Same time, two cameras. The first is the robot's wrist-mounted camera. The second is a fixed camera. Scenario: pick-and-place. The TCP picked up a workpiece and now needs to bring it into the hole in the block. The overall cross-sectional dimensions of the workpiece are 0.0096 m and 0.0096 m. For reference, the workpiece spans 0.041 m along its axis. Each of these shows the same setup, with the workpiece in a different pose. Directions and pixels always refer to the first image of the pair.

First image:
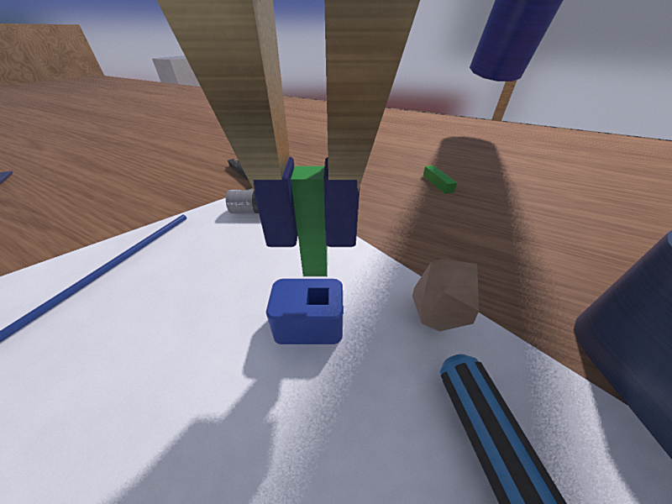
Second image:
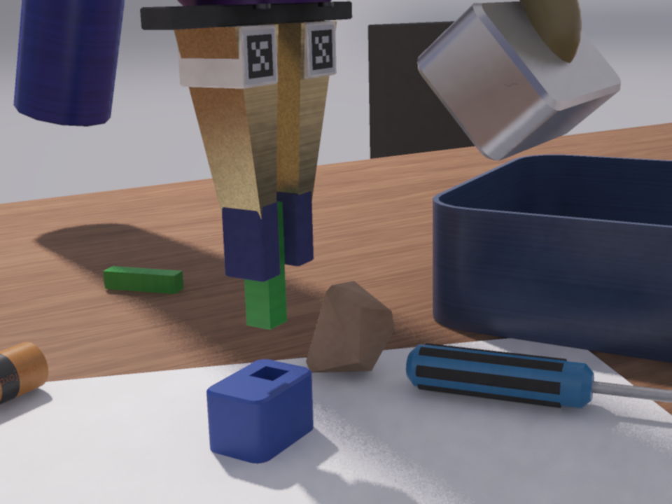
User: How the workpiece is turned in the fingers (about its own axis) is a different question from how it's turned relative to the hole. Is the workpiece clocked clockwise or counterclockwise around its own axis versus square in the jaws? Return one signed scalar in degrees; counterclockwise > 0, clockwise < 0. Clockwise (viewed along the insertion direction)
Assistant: 0
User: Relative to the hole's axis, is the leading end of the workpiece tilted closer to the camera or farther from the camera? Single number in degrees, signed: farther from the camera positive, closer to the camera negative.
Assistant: 0
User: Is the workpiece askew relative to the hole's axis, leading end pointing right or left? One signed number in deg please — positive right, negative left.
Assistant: 0
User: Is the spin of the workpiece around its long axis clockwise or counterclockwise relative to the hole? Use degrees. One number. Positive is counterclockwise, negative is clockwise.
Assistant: 0
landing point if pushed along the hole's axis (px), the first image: [317, 296]

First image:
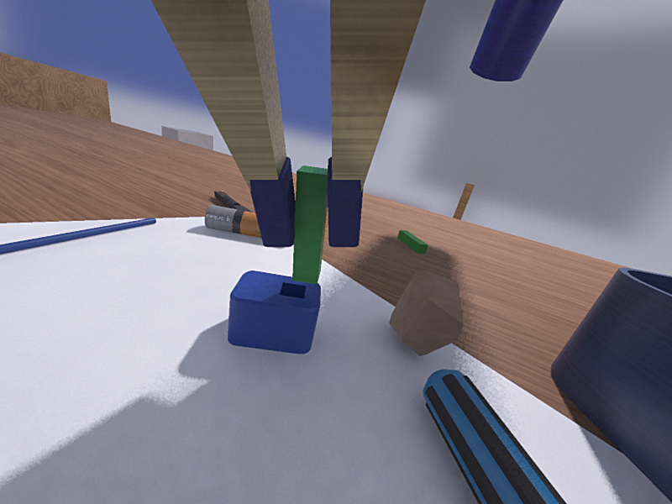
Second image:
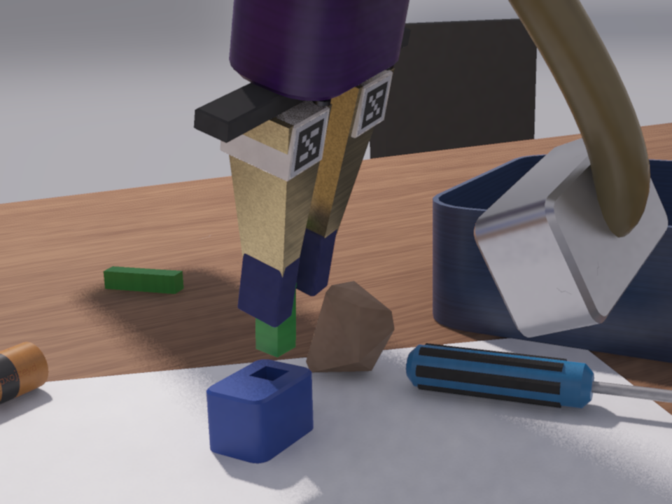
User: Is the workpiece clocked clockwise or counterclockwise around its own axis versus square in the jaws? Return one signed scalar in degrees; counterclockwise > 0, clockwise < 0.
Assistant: -5
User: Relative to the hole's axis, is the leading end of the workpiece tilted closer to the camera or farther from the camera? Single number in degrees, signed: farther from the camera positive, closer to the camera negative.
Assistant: +6
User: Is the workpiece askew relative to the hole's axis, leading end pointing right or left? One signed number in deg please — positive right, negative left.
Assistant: +5
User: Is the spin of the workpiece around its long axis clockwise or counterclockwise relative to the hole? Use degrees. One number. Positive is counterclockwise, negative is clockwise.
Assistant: -6
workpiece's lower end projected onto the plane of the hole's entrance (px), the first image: [304, 291]

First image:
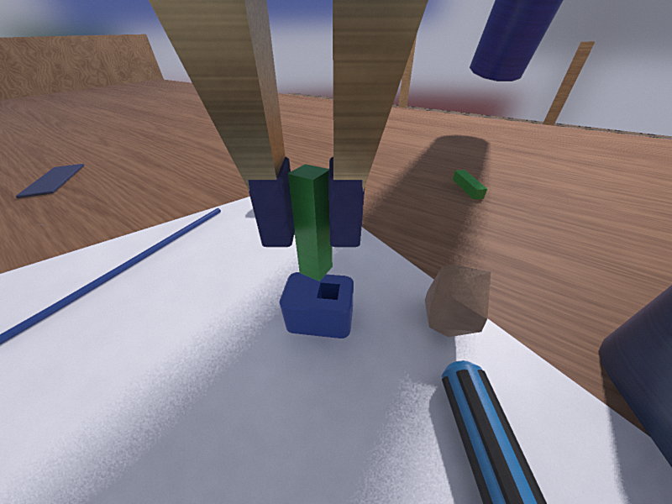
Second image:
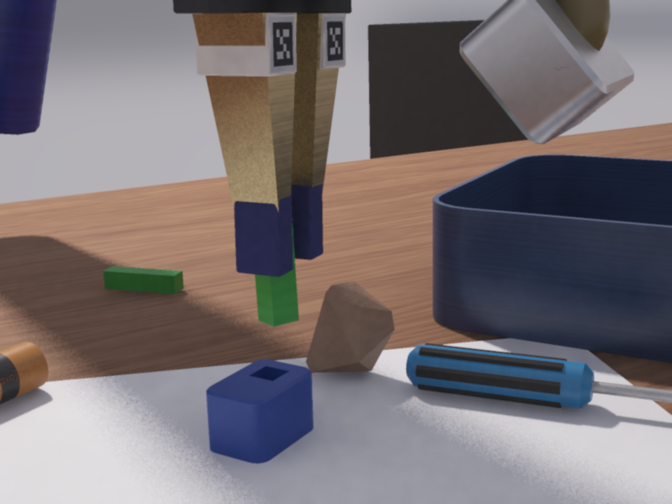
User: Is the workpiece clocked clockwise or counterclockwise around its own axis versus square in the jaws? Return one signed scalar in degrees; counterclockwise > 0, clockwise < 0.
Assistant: -30
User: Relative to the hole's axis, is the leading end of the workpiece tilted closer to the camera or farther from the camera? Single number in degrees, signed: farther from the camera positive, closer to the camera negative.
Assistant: -2
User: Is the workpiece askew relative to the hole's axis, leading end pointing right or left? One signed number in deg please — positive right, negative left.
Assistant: -1
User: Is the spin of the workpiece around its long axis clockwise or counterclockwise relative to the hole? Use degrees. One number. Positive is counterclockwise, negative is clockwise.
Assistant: -23
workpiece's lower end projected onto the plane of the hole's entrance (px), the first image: [319, 302]

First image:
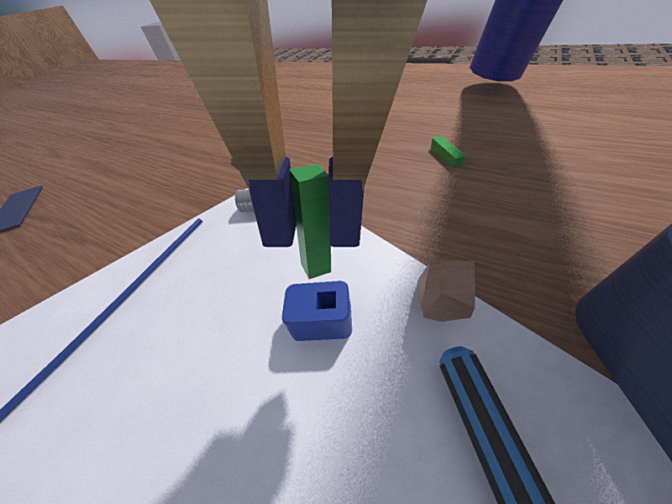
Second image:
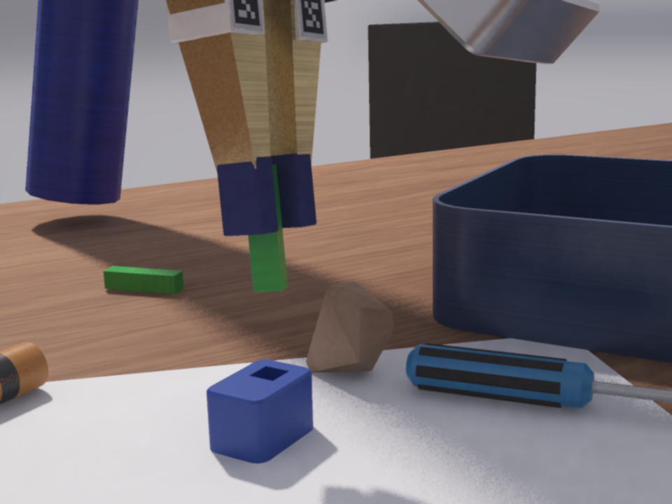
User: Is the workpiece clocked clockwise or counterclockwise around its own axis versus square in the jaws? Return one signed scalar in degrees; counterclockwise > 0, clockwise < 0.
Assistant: +24
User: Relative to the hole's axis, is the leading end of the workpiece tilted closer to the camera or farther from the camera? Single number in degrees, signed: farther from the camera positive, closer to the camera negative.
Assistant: -6
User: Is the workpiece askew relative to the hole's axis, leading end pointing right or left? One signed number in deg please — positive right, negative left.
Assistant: -8
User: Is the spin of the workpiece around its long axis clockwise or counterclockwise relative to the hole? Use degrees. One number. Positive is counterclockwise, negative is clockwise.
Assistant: +24
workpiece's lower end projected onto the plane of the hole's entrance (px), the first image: [326, 304]

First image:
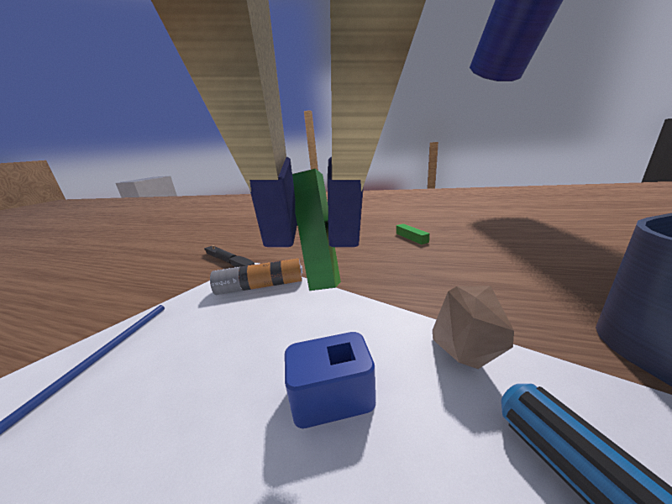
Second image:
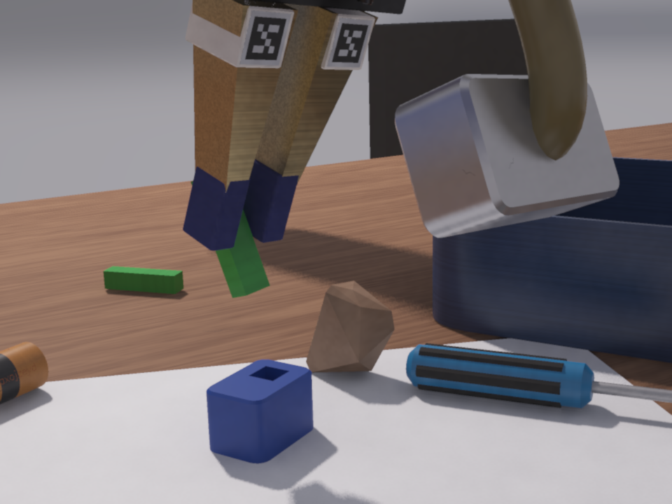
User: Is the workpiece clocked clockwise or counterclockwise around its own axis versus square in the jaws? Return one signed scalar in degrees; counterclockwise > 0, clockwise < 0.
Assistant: -12
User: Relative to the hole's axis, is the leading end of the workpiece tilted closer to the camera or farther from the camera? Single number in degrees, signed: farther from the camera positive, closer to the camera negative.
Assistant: -20
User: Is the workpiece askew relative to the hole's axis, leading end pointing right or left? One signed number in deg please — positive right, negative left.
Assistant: +3
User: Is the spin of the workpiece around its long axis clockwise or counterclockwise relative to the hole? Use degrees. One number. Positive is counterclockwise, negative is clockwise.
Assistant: -21
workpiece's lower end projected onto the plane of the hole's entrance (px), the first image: [332, 347]

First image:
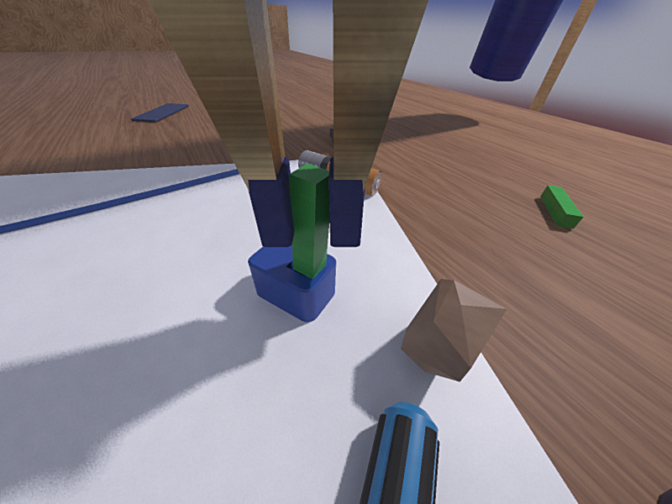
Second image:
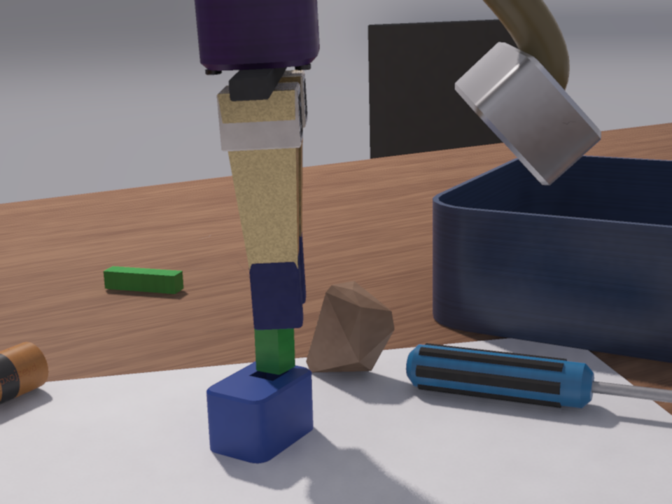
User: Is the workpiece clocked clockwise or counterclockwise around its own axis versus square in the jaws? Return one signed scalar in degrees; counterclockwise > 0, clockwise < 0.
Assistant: -31
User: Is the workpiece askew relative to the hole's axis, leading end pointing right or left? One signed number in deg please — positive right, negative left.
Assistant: -3
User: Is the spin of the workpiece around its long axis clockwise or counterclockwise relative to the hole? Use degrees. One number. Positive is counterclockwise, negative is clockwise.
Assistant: 0
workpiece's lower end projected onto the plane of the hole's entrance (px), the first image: [309, 267]
